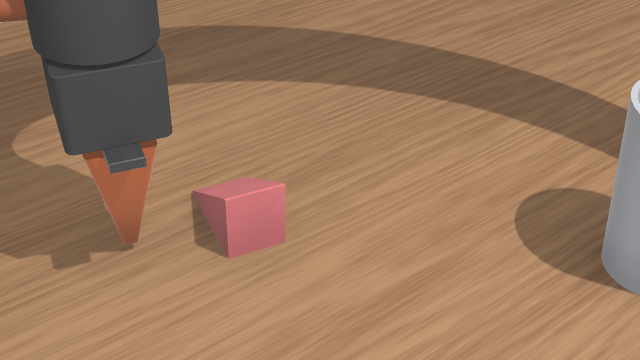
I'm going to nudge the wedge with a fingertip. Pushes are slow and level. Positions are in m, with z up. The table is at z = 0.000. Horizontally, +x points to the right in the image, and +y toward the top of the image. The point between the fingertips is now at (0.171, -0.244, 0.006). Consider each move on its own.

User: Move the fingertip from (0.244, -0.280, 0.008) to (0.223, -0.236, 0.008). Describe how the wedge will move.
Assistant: It slides, and turns clockwise by about 30° (seen from above).

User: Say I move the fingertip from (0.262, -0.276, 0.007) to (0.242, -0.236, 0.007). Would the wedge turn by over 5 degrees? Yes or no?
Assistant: No

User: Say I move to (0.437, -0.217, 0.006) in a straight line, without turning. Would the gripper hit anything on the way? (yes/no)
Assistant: yes

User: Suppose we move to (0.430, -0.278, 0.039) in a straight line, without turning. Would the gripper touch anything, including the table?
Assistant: Yes.

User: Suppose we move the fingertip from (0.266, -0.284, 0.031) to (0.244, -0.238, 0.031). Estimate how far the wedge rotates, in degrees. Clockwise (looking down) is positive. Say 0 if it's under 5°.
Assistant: 0

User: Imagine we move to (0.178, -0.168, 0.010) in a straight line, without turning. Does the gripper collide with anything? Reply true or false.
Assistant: false
